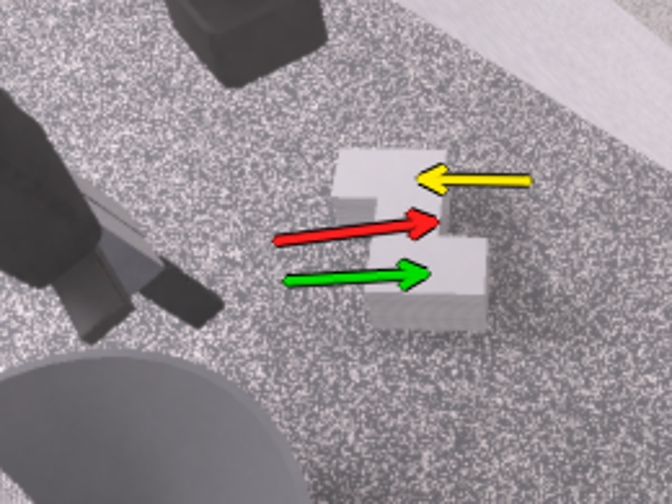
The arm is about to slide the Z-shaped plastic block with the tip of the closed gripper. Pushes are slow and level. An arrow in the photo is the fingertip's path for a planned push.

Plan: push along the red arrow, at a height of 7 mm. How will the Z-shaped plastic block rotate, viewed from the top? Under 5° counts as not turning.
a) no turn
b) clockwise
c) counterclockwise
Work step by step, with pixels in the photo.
The push goes from (277, 240) to (432, 222).
In the photo, it goes mostly right.
The center of mass is at (410, 236). Projected to the push's height, it's at (412, 245).
The push's line passes above the center of mass.
Pushing right, above the center of mass, turns it clockwise.
Answer: b
